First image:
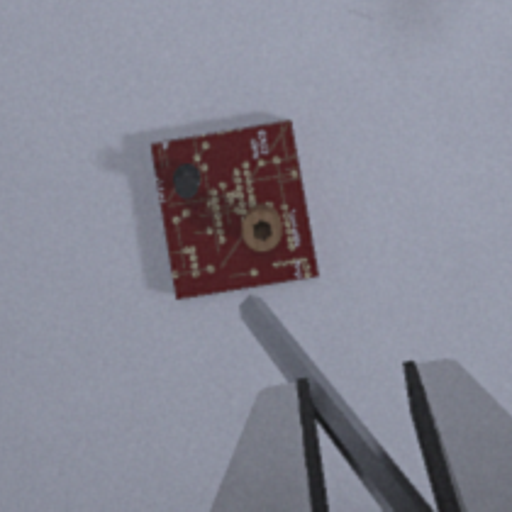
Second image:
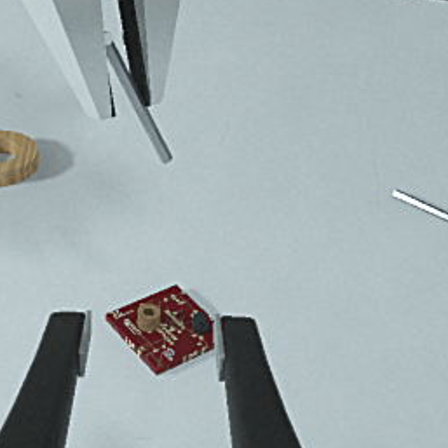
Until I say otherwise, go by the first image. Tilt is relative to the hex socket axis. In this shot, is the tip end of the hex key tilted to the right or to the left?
It's tilted to the left.

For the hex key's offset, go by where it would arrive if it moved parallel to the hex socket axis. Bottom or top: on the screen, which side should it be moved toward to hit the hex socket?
bottom

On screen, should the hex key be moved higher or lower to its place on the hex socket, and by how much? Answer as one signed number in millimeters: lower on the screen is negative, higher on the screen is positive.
-6.2 mm

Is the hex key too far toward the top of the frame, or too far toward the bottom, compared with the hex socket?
Too far toward the top

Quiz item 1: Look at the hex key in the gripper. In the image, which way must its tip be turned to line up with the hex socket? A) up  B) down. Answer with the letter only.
B

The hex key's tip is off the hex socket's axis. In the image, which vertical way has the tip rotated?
Up

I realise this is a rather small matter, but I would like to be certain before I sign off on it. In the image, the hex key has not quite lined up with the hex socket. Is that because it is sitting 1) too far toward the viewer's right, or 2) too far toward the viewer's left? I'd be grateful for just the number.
2

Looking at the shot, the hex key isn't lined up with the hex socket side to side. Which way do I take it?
Right

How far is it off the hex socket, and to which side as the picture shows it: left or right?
1.2 mm to the left
